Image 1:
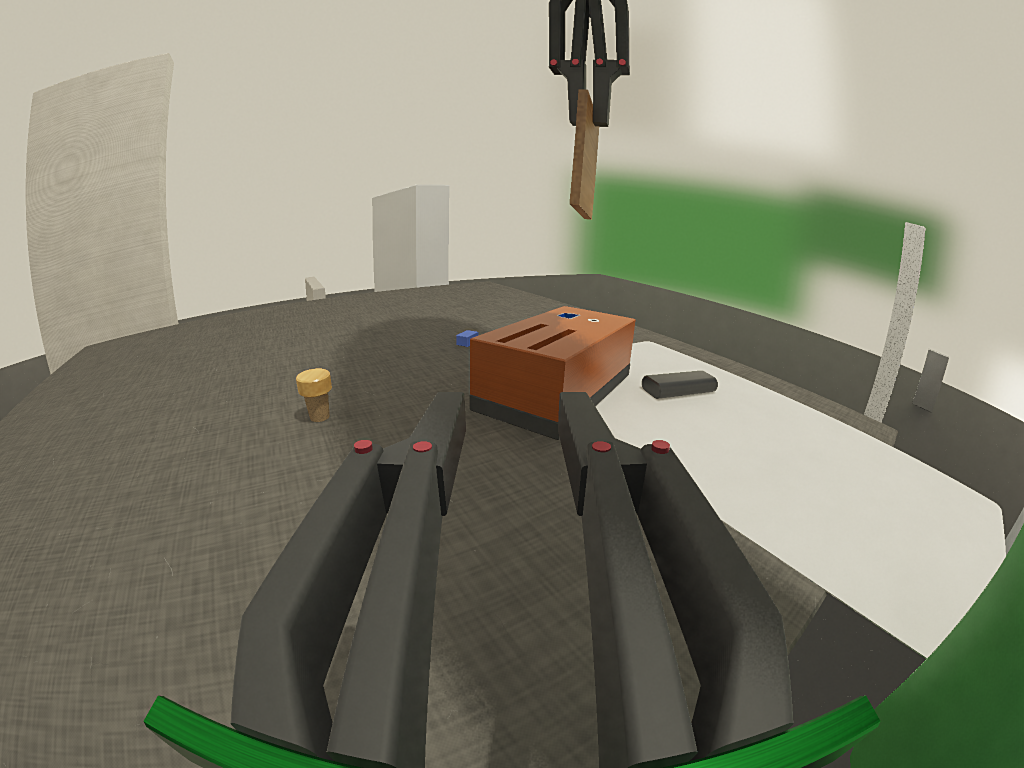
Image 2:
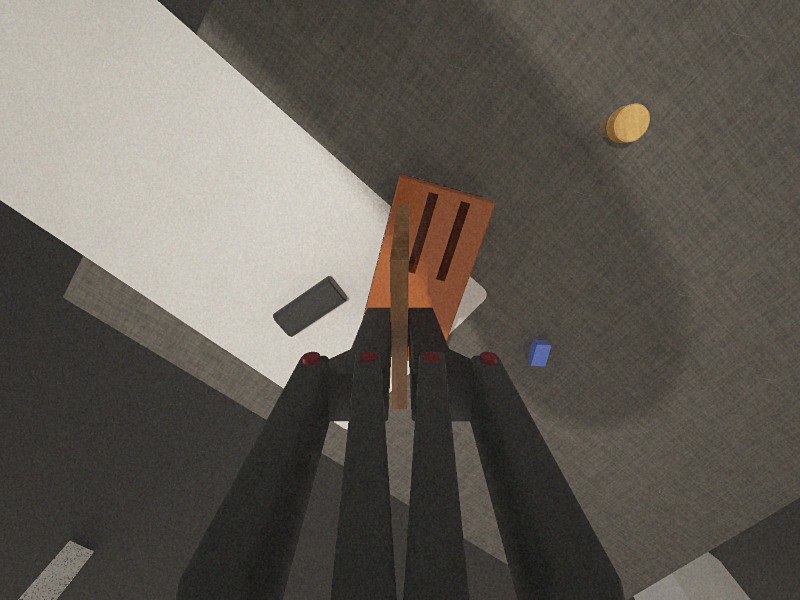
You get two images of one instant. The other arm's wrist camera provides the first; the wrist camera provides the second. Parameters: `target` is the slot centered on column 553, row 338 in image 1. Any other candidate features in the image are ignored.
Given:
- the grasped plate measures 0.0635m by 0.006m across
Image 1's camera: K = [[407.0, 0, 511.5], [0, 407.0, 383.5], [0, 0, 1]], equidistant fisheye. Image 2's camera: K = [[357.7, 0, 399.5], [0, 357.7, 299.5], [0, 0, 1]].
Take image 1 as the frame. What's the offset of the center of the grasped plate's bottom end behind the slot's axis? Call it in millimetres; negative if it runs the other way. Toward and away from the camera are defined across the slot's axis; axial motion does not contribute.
-5.4
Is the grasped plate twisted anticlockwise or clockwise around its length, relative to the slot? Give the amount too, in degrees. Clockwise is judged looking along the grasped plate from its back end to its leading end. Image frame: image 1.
Anticlockwise, 15°
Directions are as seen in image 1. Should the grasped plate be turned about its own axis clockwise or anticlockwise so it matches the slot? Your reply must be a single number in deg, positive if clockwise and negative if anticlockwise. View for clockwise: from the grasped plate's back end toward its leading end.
15
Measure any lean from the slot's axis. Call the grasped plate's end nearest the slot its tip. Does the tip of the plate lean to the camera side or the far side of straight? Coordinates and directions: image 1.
It leans to the camera side, by 6°.
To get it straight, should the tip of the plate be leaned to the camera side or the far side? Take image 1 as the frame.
Lean it 6° to the far side.
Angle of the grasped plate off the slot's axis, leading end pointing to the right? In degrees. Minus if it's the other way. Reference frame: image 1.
-2
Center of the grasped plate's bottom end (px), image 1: (581, 212)
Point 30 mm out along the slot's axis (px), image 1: (556, 298)
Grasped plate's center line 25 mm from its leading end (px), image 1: (584, 177)
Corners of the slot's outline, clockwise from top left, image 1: (526, 348), (568, 329), (577, 330), (536, 350)
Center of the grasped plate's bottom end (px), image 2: (403, 261)
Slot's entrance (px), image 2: (421, 234)
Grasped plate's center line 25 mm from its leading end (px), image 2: (402, 280)
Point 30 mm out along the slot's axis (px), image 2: (423, 242)
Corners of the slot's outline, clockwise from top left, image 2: (428, 191), (438, 194), (415, 273), (406, 271)
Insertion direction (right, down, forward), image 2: [0.01, -0.36, 0.93]
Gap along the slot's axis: 91.9 mm
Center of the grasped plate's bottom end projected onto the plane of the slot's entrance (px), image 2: (402, 231)
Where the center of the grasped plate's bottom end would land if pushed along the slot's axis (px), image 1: (573, 342)
